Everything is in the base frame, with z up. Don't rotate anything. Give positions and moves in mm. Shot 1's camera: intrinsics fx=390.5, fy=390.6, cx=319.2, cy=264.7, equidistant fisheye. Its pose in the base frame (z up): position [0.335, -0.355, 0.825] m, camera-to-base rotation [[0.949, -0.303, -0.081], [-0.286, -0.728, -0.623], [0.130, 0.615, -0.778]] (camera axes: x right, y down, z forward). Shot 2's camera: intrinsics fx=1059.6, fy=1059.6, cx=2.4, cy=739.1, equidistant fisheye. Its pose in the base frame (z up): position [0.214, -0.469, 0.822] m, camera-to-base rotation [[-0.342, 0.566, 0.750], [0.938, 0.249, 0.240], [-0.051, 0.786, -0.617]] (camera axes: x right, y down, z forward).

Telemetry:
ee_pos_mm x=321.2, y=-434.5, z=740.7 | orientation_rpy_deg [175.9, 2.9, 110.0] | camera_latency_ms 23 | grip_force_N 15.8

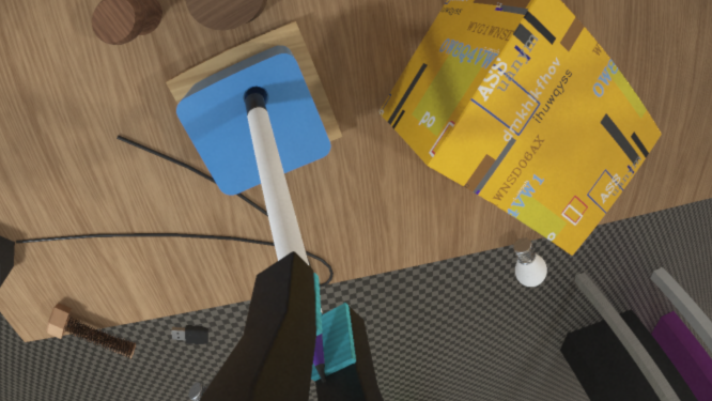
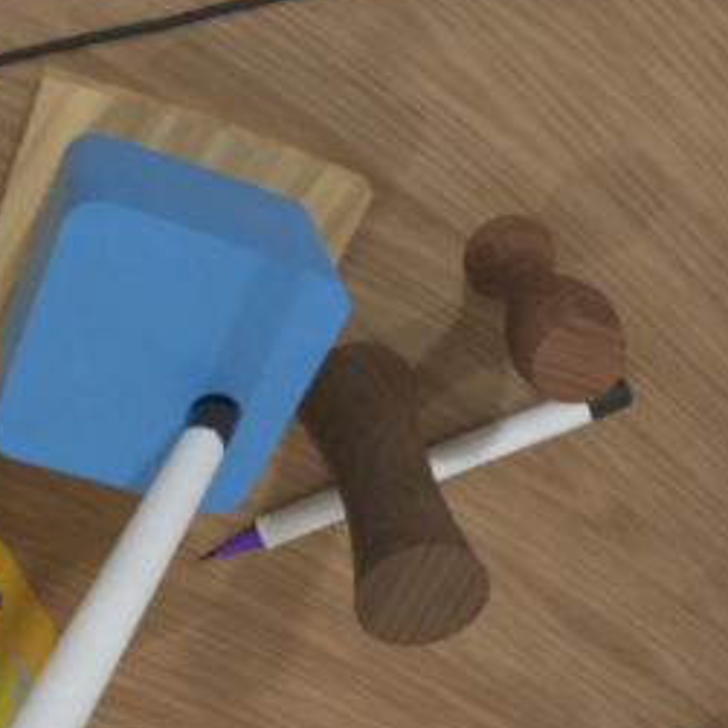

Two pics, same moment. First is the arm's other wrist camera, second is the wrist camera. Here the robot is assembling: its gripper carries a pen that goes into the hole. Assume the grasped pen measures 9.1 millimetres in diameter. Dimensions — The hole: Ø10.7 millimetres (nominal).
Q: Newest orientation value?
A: [175.9, 2.9, 110.0]
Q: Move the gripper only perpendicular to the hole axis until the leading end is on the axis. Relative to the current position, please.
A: x=1.0, y=0.4, z=0.0
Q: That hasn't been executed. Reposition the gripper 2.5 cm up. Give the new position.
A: x=321.2, y=-434.5, z=765.7
